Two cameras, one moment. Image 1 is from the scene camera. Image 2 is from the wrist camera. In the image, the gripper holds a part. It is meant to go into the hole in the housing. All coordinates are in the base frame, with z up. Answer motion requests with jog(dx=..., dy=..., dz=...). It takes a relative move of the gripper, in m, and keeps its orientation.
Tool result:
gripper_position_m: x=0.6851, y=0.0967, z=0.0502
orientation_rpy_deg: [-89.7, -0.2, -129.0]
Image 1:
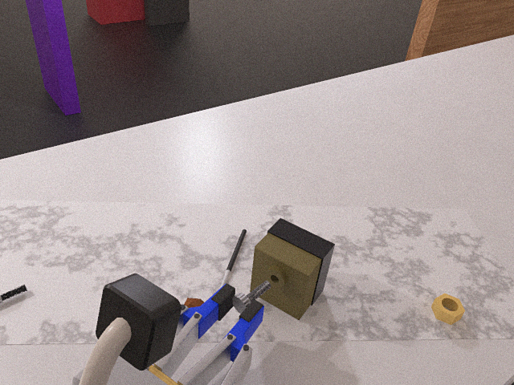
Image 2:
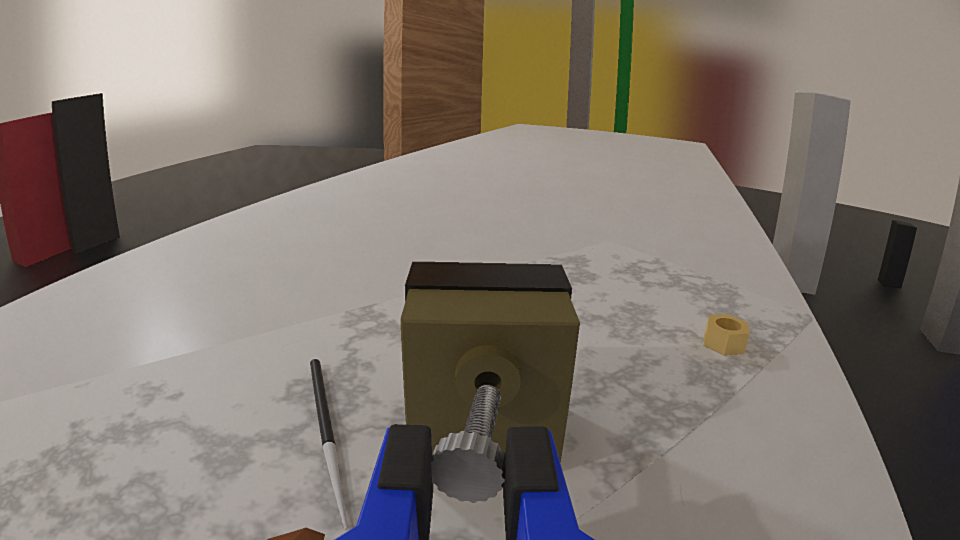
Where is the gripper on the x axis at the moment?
0.6851 m
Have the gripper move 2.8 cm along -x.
jog(dx=-0.0280, dy=0.0000, dz=0.0000)
